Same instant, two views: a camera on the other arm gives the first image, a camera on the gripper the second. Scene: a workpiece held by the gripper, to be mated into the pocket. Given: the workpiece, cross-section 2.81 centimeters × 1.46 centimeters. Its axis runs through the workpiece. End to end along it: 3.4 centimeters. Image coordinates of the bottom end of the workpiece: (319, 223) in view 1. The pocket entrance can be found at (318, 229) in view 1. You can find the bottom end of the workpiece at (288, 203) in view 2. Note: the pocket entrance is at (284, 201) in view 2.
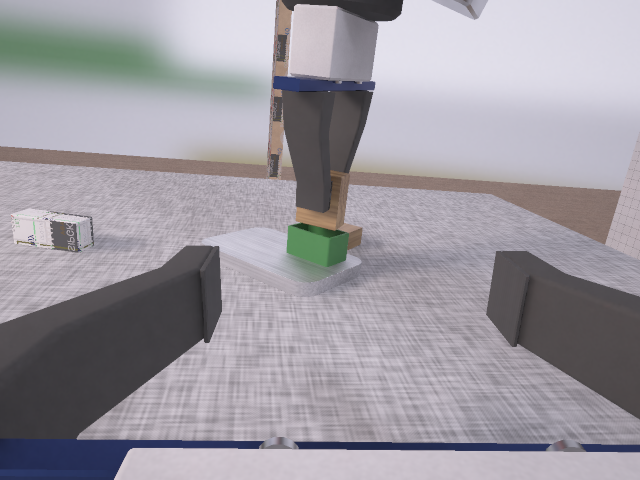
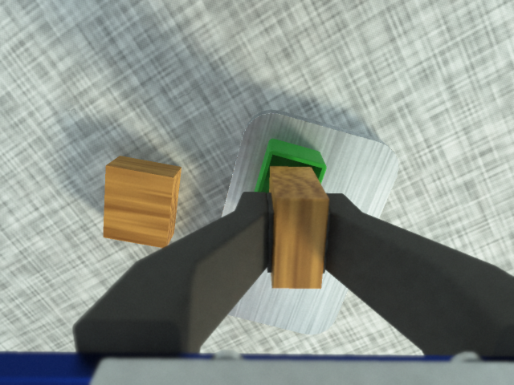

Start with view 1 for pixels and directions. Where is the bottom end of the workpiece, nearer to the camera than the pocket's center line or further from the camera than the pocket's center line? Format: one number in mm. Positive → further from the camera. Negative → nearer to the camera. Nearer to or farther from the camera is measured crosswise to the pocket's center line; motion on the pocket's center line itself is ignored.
-2
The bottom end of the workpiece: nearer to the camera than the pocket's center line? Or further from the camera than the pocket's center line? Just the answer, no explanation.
nearer
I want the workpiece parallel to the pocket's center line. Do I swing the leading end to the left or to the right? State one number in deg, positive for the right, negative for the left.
1
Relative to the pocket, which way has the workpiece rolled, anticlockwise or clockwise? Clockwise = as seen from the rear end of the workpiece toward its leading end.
anticlockwise
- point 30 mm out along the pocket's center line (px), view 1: (322, 184)
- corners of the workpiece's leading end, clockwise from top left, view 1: (296, 221), (305, 216), (342, 225), (334, 230)
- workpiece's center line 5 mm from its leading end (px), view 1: (320, 216)
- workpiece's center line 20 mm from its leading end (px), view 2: (294, 225)
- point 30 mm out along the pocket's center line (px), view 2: (287, 237)
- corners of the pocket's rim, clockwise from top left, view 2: (272, 154), (322, 168), (295, 243), (249, 231)
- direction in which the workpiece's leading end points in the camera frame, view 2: [-0.01, -0.32, 0.95]
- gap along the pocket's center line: 4 mm
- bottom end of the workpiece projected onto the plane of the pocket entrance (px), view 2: (288, 199)
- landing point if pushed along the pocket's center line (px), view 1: (318, 229)
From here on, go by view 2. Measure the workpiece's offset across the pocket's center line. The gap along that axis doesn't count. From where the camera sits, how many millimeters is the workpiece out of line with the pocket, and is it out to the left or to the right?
1 mm, to the right
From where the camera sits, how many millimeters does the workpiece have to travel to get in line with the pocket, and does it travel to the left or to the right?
1 mm, to the left
